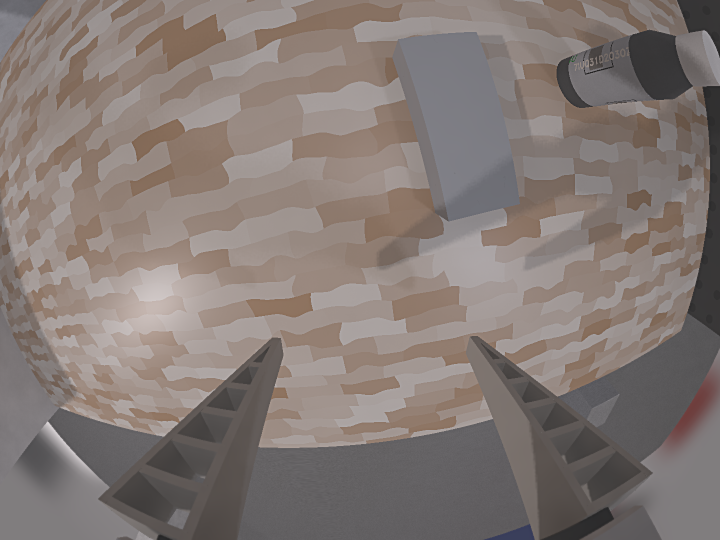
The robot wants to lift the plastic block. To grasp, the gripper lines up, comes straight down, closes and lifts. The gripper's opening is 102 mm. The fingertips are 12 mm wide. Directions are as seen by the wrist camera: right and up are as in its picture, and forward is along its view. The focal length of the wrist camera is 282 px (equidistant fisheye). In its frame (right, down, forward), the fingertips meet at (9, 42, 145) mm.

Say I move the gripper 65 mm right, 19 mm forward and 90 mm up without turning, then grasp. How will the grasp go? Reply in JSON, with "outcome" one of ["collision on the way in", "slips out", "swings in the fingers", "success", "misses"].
{"outcome": "success"}

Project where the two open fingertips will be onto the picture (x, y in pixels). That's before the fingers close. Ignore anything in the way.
(397, 189) and (539, 201)

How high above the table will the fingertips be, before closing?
4 mm

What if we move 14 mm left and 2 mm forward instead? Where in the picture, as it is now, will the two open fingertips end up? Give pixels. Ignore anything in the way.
(259, 344) and (442, 345)

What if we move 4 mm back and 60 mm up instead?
(278, 233) and (472, 235)
